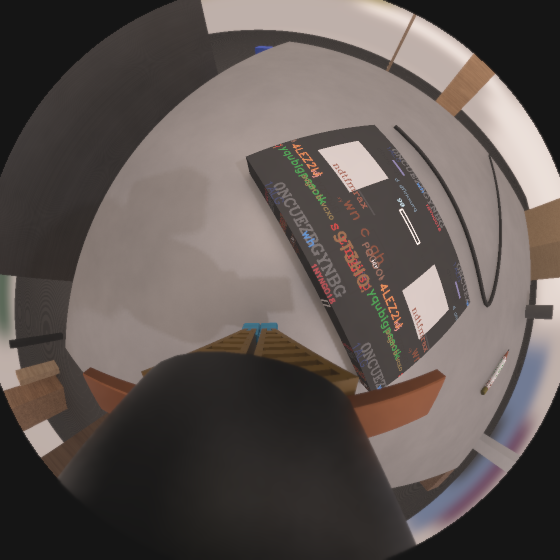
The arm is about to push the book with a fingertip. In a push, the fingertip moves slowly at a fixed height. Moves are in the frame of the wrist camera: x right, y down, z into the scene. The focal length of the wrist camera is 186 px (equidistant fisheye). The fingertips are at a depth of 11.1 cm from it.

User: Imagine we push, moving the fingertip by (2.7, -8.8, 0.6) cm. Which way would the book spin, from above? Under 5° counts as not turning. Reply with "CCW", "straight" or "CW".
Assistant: CW
